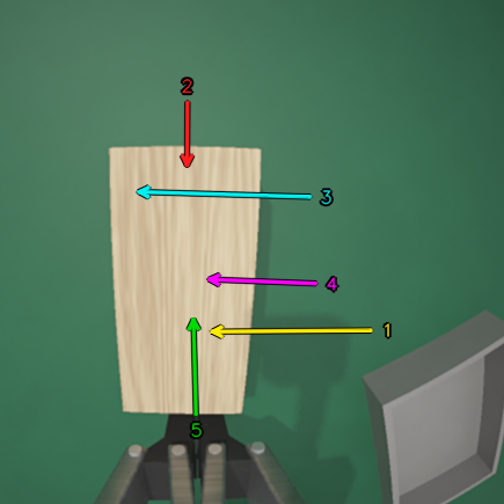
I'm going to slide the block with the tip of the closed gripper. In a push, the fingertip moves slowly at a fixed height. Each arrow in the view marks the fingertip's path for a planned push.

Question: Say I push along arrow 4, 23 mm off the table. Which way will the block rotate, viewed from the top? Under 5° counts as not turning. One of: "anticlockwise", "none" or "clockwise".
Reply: none
